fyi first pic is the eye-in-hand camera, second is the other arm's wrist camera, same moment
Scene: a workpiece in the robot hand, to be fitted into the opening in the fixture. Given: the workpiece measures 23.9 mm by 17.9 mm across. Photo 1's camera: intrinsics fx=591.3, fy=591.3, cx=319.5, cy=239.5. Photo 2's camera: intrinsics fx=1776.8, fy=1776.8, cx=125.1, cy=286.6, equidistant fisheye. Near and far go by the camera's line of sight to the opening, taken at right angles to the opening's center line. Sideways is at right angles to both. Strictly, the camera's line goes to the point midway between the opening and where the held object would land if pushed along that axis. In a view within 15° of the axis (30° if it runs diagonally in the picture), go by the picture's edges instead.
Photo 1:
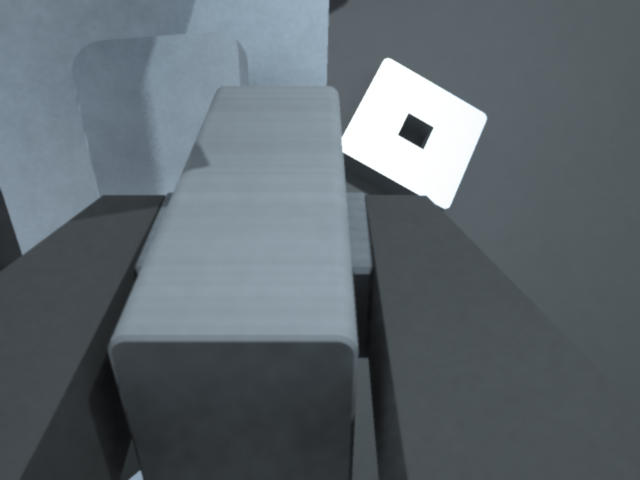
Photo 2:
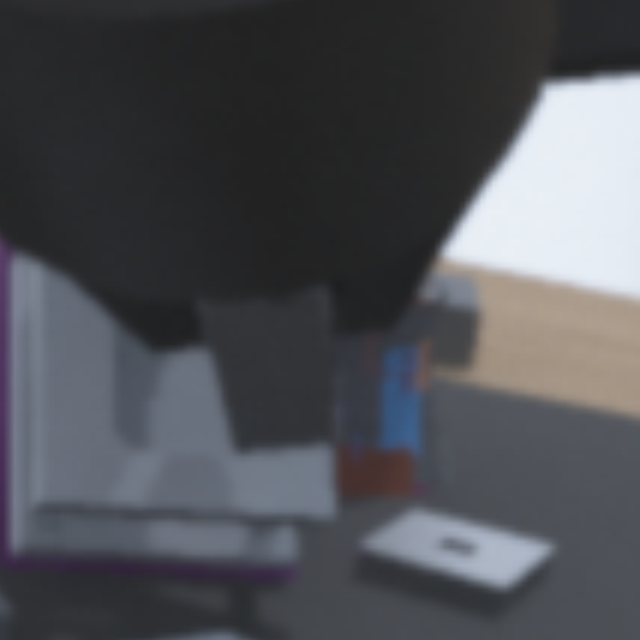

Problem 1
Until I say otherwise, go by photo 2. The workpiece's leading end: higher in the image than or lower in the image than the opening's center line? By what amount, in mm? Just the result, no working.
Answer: lower, 3.2 mm
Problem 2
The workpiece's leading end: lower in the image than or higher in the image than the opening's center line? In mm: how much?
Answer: lower, 3.2 mm
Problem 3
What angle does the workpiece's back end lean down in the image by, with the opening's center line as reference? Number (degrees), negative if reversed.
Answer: 0
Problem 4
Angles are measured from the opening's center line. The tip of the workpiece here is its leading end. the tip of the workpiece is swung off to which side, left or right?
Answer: right
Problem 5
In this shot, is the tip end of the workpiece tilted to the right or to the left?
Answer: It's tilted to the right.
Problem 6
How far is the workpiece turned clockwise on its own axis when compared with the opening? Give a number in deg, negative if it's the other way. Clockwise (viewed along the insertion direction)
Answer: -1
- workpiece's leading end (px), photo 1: x=279, y=160
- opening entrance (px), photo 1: x=172, y=138
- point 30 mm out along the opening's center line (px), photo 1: x=215, y=247
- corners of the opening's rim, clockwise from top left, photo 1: x=64, y=43, x=246, y=29, x=255, y=211, x=106, y=236
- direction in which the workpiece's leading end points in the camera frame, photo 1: [0.00, -0.55, 0.83]
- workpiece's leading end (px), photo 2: x=282, y=383
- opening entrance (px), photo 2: x=184, y=370
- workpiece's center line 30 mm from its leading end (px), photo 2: x=268, y=300
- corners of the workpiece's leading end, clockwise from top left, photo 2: x=223, y=324, x=329, y=313, x=342, y=444, x=232, y=455
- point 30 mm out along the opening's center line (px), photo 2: x=231, y=287
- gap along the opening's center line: 5.2 mm
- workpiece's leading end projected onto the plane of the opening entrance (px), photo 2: x=273, y=396
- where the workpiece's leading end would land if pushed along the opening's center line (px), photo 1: x=270, y=147
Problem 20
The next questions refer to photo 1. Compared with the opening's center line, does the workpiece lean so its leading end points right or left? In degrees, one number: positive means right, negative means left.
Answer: +19
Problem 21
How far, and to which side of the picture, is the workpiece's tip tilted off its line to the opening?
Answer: 19° to the right
